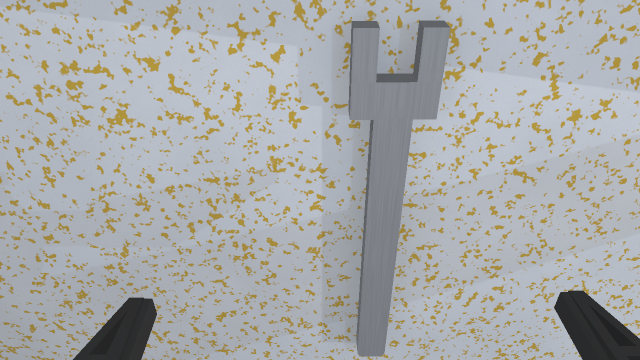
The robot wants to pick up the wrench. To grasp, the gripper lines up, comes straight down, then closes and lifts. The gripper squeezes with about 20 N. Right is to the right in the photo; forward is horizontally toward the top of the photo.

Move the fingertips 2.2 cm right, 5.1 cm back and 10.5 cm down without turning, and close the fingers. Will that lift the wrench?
Yes.
